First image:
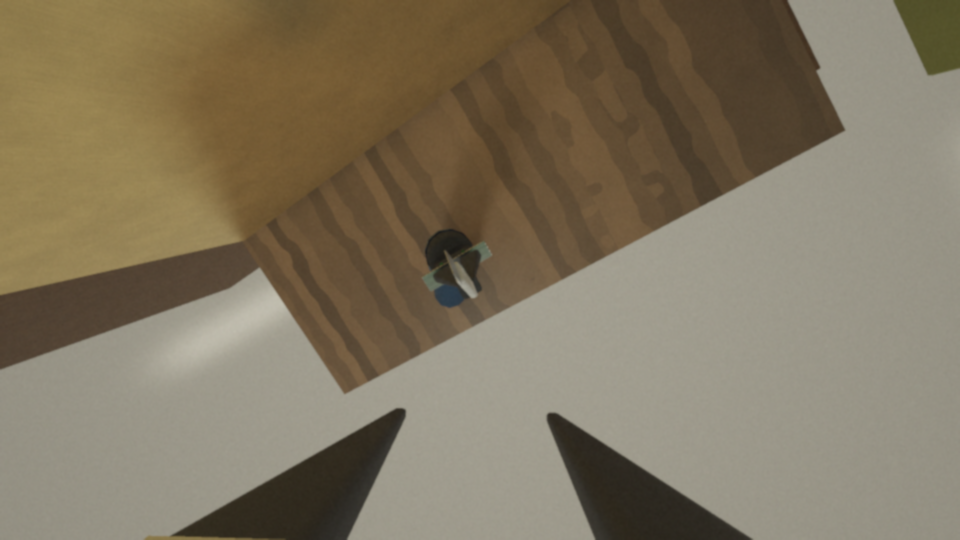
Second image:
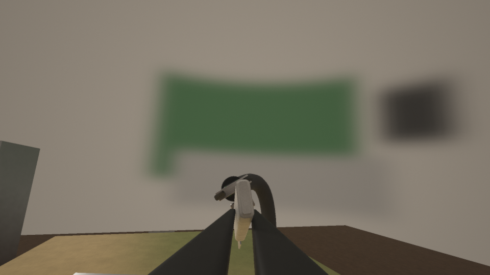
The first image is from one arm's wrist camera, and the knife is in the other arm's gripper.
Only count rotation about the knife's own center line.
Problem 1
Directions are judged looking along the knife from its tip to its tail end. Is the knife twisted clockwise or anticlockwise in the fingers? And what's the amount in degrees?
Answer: clockwise, 9°
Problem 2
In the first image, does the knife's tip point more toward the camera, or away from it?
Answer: toward
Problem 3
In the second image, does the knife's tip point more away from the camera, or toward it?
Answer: away
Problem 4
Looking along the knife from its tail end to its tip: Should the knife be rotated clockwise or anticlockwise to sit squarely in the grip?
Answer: clockwise
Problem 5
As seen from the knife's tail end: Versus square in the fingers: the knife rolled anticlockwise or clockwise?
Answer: anticlockwise
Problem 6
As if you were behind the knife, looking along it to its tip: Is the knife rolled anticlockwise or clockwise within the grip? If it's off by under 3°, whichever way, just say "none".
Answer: anticlockwise
